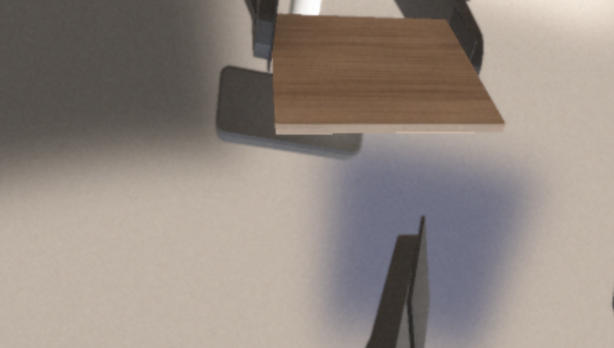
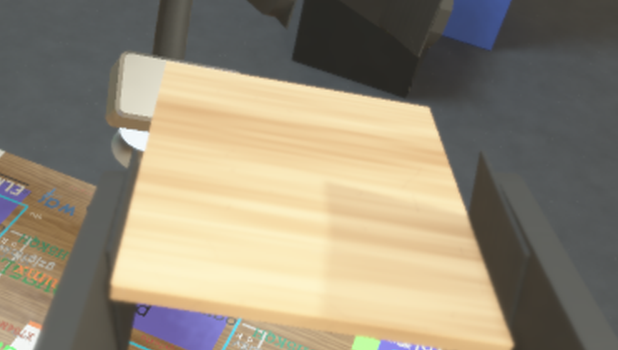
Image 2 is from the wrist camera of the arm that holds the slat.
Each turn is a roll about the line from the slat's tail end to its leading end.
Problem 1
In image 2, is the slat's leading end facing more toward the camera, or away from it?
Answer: Away
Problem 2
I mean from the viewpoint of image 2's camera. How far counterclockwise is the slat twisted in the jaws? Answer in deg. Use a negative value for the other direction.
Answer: -10.6
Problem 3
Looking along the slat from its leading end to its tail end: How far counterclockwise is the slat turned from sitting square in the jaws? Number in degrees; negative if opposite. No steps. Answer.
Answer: 10.6
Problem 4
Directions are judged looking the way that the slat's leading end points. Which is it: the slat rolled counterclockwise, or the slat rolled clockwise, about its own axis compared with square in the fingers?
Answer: Clockwise
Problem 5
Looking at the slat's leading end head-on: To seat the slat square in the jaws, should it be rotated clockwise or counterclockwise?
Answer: Clockwise
